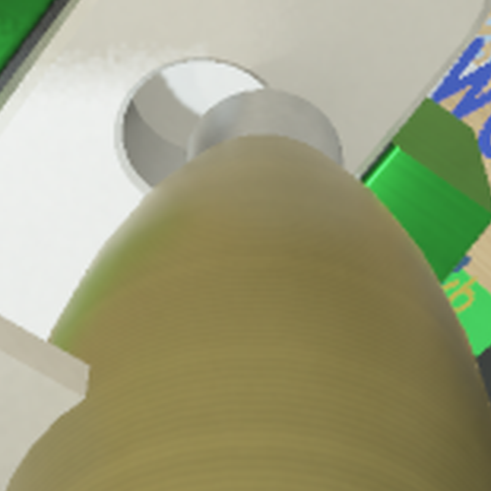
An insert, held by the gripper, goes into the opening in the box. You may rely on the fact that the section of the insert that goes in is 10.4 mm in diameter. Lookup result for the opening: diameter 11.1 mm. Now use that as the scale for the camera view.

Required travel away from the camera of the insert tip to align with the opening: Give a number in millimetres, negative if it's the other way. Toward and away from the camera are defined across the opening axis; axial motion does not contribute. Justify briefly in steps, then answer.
Leading end at (264, 155), opening at (203, 138)
Gap along the axis ≈ 2.8 mm
Pushed straight in, it lands at (265, 136)
Its miss has a component of 5.3 px towards the camera
Scale that way ≈ 13.1 px/mm
Offset = 5.3 / 13.1 = 0.4 mm
Answer: +0.4
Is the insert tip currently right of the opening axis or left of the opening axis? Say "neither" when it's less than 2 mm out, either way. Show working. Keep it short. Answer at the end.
Leading end at (264, 155), opening at (203, 138)
Gap along the axis ≈ 2.8 mm
Pushed straight in, it lands at (265, 136)
Its miss has a component of 61.7 px right
Scale that way ≈ 14.75 px/mm
Offset = 61.7 / 14.75 = 4.2 mm
Answer: Right
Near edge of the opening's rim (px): (206, 65)
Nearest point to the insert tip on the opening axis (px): (201, 158)
